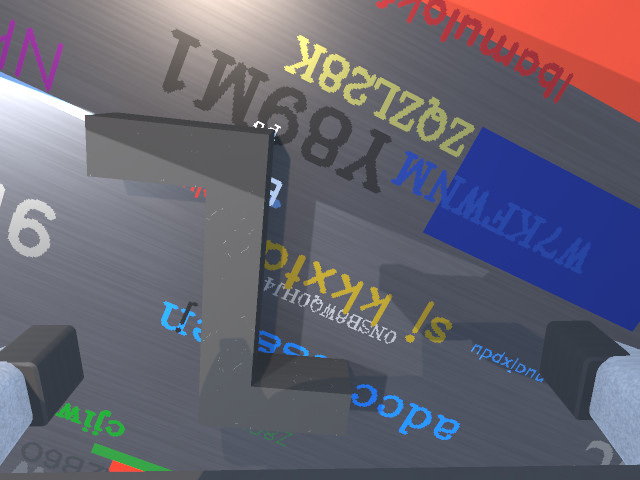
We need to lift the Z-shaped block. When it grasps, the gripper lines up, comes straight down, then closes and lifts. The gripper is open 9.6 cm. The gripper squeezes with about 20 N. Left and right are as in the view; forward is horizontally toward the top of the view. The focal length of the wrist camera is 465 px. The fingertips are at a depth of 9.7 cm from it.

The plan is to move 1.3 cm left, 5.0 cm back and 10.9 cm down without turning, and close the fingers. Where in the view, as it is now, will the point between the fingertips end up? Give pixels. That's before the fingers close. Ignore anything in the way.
(284, 322)

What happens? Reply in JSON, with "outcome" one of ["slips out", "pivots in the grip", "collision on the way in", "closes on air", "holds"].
{"outcome": "holds"}
